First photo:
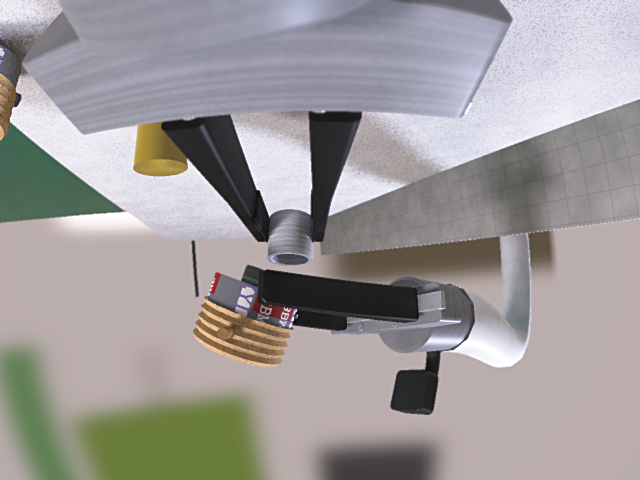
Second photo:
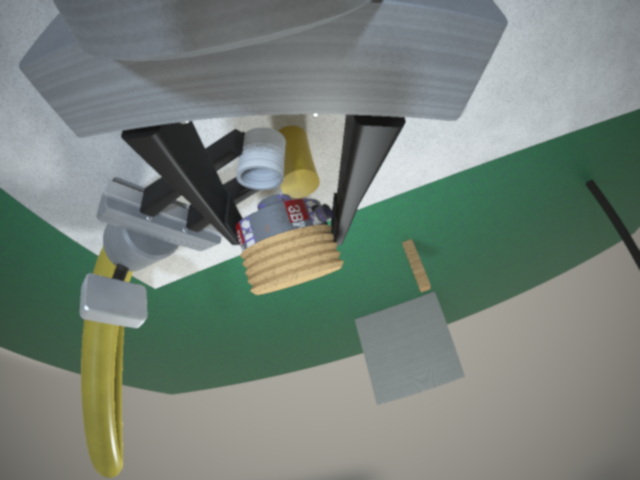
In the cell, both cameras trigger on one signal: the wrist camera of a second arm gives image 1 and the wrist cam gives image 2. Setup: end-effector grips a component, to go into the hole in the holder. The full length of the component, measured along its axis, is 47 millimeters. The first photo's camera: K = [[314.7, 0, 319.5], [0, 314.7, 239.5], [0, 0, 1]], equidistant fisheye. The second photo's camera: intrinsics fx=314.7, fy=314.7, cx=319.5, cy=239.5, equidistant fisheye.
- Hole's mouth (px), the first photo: [289, 259]
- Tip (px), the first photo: [263, 270]
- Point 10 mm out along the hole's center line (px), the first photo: [289, 276]
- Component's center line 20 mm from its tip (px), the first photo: [251, 304]
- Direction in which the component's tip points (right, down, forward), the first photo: [0.32, -0.93, 0.20]
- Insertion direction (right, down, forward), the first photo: [0.00, -0.93, 0.36]
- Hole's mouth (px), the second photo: [259, 178]
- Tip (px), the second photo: [273, 201]
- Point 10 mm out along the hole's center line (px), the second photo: [258, 194]
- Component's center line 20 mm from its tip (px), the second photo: [283, 234]
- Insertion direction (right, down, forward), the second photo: [-0.01, -0.94, 0.34]
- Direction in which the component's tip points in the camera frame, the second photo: [-0.31, -0.94, 0.16]
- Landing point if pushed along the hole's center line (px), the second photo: [274, 189]
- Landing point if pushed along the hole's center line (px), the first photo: [264, 258]
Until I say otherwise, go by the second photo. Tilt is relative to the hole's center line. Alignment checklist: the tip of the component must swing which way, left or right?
right
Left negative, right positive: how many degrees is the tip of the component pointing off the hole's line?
-19°
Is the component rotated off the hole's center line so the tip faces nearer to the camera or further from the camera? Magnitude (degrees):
6 degrees nearer
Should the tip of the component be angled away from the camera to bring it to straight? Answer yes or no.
yes
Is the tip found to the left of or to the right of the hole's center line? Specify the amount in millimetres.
8.6 mm right
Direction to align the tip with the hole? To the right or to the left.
Left
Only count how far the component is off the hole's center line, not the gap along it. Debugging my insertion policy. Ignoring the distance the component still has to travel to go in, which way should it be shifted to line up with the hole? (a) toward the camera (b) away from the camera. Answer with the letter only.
a
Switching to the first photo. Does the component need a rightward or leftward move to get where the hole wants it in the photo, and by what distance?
Rightward, 14.4 mm
